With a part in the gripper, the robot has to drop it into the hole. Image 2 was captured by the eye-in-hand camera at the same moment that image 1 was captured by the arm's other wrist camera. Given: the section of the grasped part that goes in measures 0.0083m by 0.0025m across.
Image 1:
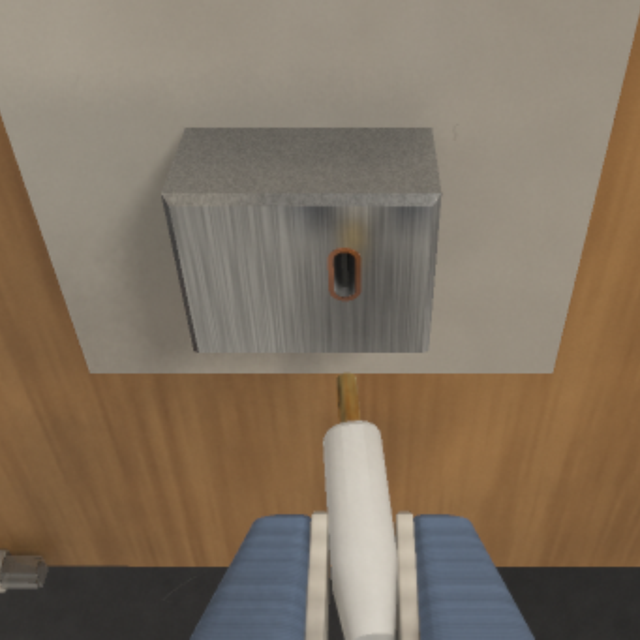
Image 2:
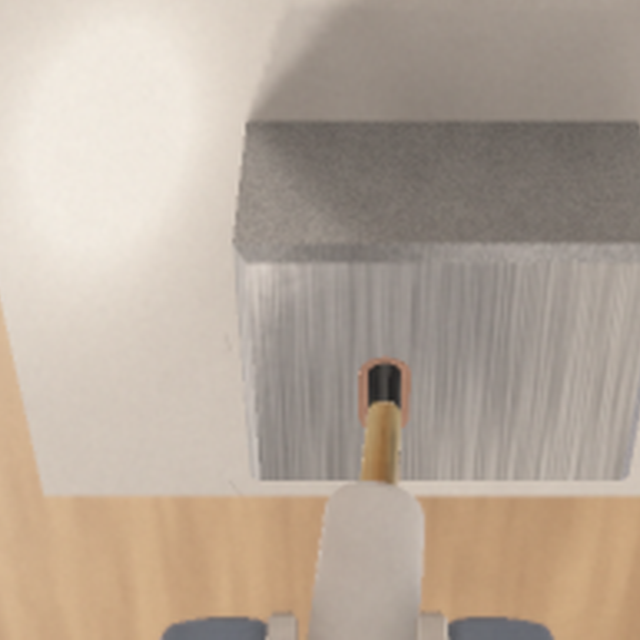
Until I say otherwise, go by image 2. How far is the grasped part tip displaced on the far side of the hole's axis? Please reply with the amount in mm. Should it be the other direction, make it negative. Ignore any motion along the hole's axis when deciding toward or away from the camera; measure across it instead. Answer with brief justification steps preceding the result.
Image 2: tip at (384, 435), hole at (384, 395)
Image 1: tip at (346, 390), hole at (344, 275)
Let g be the gap along the axis, d the offset away from image 2's camera, and s the offset to the right in image 2
s ≈ -0.1 mm
In image 2 it looks 2.7 mm out along the axis: 0.82 g + 0.57 d = 2.7
In image 1 it looks 14.3 mm out along the axis: 0.75 g - 0.66 d + 0.04 s = 14.3
Solving: g = 10.3 mm, d = -10.0 mm
Answer: -10.0
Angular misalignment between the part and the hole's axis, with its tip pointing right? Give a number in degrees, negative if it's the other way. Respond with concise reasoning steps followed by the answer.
Tip at (384, 435)
10 mm back along its center line: (370, 570)
If it were straight, that would be at (387, 573)
The difference has a component of 16.5 px left
At about 14.85 px/mm, that's 16.5 / 14.85 = 1.1 mm
Its tail end leans asin(1.1 / 10) = 6° that way, so its tip points right
Answer: 6
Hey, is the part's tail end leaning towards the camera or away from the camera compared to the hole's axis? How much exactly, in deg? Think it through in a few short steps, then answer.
Tip at (384, 435)
10 mm back along its center line: (370, 570)
If it were straight, that would be at (387, 573)
The difference has a component of 2.2 px towards the camera
At about 8.3 px/mm, that's 2.2 / 8.3 = 0.3 mm
Its tail end leans asin(0.3 / 10) = 2° that way, so its tip points away from the camera
Answer: towards, 2°
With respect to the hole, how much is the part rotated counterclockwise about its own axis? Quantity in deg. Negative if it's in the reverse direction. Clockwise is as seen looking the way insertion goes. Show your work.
Across its tip, its midline runs from (367, 433) to (401, 437)
Matched to the hole, that would run from (367, 433) to (401, 437)
So it's rolled about 0°
Answer: 0
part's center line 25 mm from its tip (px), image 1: (369, 627)
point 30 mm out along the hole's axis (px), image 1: (337, 517)
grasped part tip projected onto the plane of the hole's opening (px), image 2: (382, 318)
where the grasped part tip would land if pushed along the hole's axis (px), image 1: (347, 323)
